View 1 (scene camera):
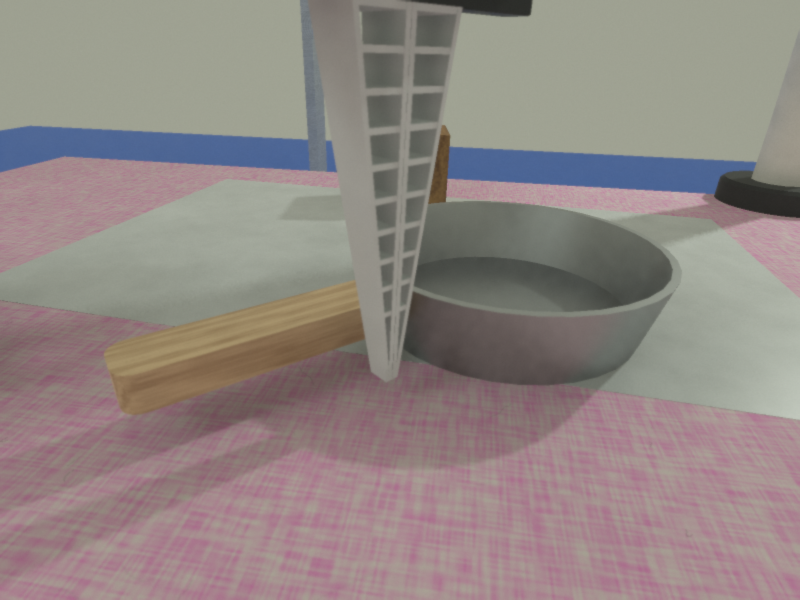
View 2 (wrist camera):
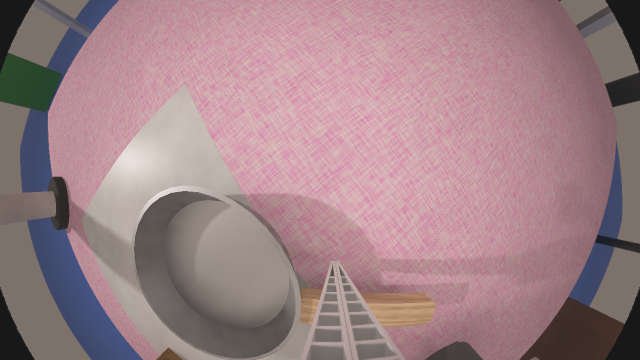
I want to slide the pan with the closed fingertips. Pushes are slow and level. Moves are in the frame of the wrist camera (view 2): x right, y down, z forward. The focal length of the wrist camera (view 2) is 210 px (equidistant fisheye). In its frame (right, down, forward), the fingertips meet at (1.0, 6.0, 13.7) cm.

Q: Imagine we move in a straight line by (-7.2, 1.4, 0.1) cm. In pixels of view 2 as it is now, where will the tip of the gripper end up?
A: (237, 277)

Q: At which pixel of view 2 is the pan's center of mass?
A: (222, 278)

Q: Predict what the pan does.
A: It slides along with almost no turn.

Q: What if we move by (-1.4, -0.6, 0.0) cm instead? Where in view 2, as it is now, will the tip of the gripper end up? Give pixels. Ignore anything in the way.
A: (313, 258)

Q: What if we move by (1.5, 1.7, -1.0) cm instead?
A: (356, 292)
